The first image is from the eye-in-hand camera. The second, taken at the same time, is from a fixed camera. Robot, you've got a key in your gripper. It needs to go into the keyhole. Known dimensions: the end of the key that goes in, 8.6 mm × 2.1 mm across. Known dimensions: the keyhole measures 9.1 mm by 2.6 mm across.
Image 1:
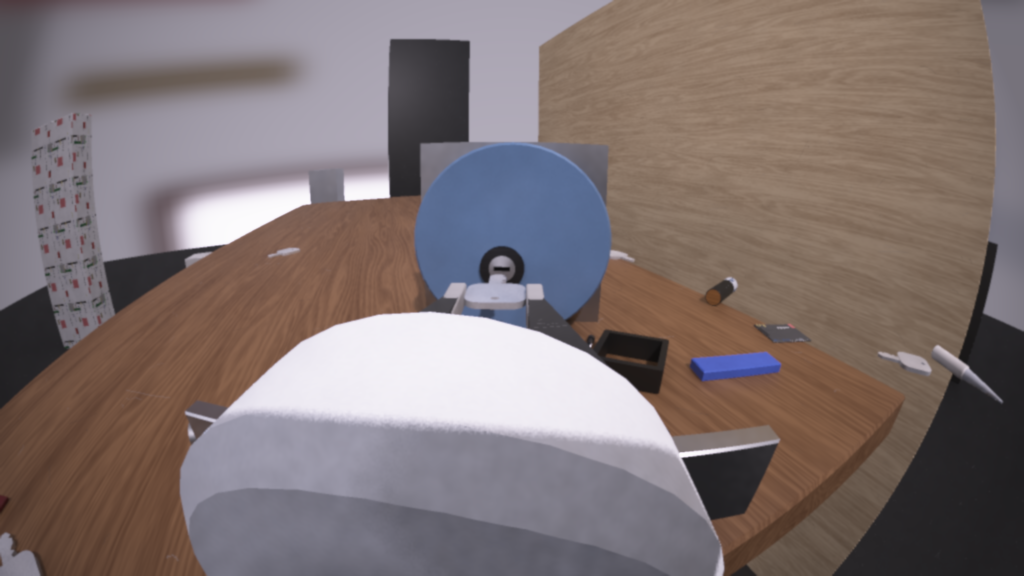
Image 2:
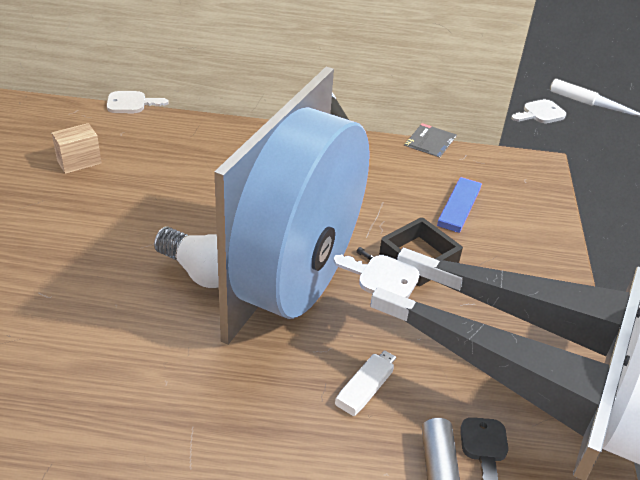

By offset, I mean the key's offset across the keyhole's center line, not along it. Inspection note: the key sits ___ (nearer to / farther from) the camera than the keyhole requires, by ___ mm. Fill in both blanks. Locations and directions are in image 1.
Farther from, 2 mm
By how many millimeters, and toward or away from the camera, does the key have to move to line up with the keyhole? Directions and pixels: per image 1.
2 mm toward the camera.
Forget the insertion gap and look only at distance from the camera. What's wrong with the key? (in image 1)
Too far from the camera.
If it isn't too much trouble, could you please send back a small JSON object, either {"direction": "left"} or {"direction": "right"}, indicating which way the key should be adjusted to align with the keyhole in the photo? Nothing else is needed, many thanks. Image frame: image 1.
{"direction": "right"}
